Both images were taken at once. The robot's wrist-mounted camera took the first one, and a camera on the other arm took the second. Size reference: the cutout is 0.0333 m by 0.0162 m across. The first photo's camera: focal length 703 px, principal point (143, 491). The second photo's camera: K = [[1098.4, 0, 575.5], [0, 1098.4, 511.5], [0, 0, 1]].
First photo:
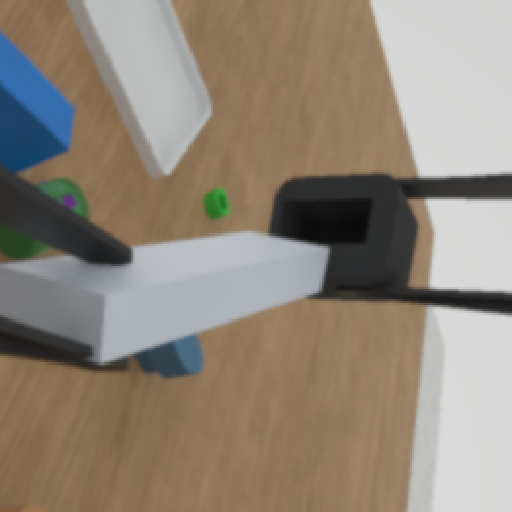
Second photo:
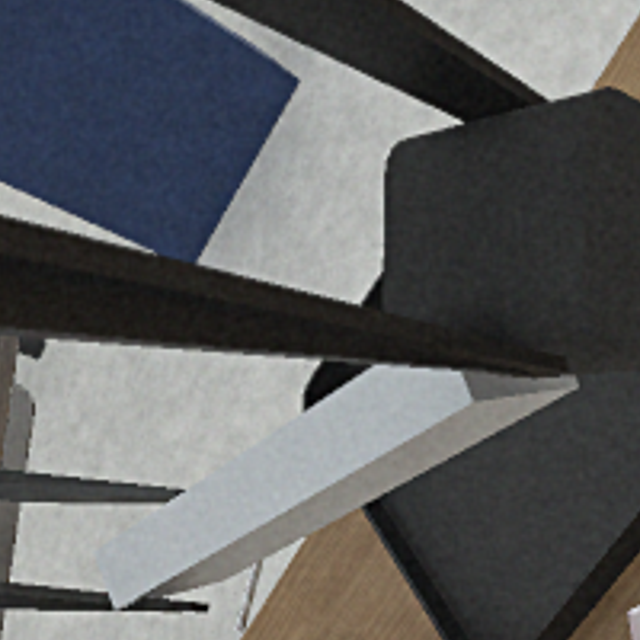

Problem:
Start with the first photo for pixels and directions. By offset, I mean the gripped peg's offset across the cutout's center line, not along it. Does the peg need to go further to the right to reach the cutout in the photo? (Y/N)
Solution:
Y
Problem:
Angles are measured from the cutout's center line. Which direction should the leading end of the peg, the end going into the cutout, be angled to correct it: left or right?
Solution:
left
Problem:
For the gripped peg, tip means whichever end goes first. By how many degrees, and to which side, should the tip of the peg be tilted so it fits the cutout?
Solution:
6.6° to the left
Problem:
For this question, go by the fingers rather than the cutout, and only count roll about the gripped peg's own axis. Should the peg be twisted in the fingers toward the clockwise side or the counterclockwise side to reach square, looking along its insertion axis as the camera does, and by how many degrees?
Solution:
the counterclockwise side, 19.3 degrees
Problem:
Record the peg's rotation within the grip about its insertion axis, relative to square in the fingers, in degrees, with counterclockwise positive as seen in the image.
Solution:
-19.3°
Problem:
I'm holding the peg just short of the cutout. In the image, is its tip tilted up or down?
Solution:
Up
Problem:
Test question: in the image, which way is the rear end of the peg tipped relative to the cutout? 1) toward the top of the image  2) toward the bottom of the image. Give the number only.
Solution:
2
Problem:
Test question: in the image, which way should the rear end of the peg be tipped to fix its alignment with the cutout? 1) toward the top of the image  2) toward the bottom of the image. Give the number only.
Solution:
1
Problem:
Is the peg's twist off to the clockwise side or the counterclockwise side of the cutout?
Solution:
clockwise
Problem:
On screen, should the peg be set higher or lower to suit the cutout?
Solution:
higher
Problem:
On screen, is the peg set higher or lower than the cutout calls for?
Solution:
lower
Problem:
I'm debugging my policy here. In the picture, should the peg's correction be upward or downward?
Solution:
Upward
